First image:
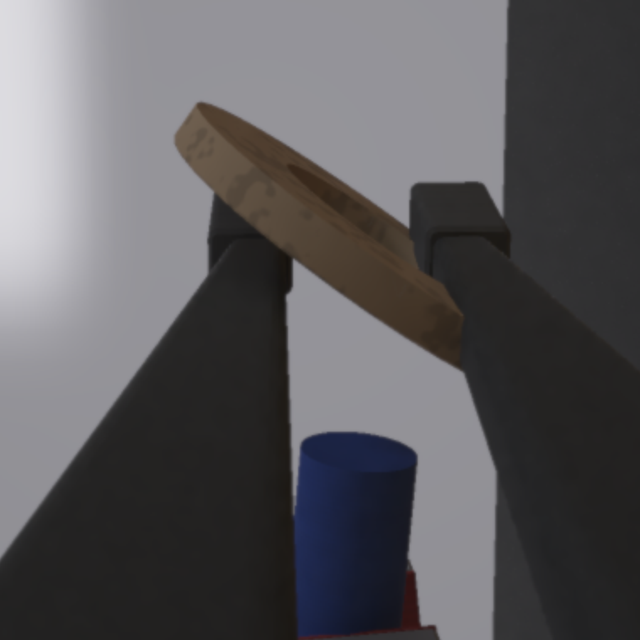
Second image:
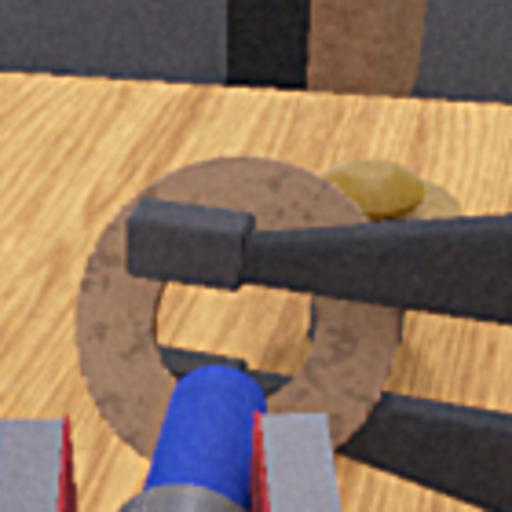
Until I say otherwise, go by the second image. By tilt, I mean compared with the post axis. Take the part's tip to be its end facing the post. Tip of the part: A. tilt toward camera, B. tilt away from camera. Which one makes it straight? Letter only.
B

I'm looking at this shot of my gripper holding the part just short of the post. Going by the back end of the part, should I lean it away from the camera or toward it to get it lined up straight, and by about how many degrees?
Toward the camera, 30°

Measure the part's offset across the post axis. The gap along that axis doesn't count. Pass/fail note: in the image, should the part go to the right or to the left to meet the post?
To the right

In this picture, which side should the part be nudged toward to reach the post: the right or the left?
It should be nudged toward the right.

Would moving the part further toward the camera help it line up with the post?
No
